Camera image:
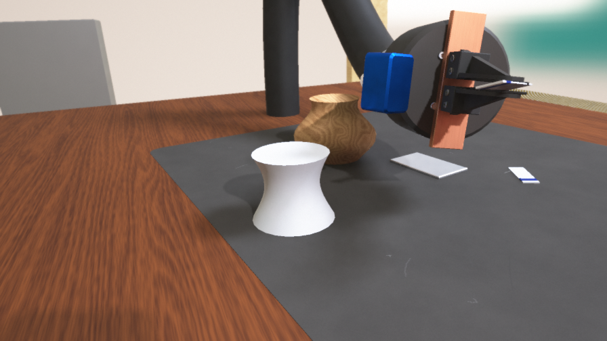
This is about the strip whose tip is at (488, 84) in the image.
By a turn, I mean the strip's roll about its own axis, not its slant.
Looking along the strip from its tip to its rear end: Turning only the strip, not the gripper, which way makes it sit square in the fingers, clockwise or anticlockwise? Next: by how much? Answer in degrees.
18° clockwise
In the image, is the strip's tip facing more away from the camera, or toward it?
Toward
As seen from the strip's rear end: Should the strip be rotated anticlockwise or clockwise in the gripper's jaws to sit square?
Anticlockwise
